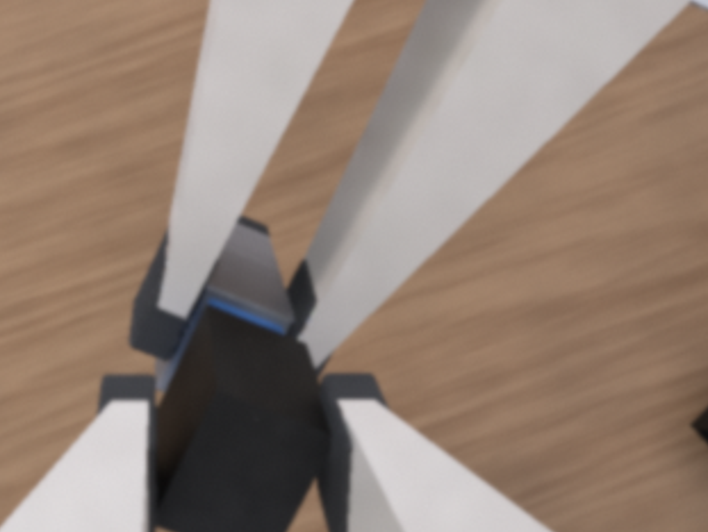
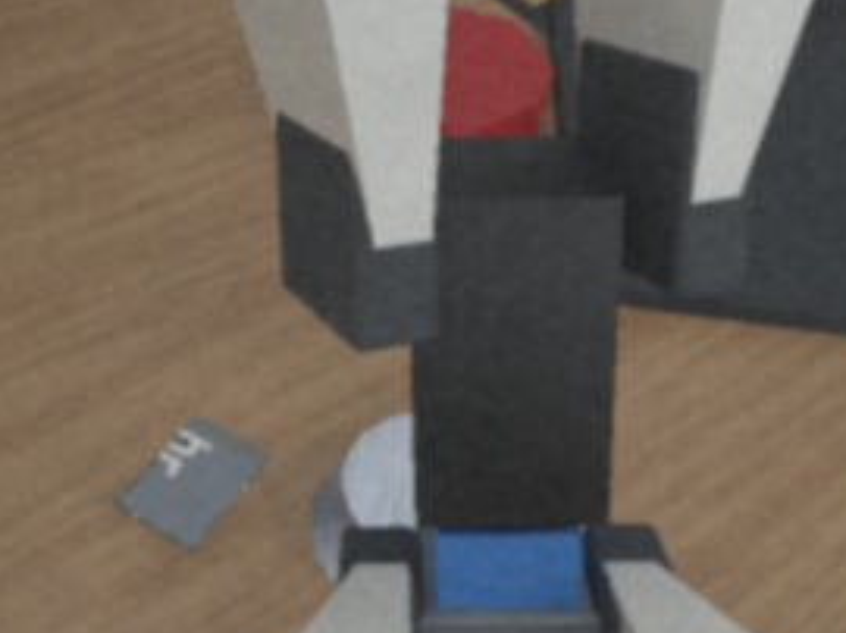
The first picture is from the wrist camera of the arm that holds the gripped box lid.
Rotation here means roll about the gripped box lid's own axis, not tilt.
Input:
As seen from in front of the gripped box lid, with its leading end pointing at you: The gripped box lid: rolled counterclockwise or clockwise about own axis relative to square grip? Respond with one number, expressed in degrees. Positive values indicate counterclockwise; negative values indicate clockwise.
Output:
+24

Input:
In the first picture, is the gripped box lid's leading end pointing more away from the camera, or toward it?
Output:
away

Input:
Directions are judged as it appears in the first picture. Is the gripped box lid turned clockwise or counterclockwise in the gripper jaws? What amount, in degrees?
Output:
24° clockwise

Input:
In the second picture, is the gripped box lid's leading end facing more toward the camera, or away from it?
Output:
away
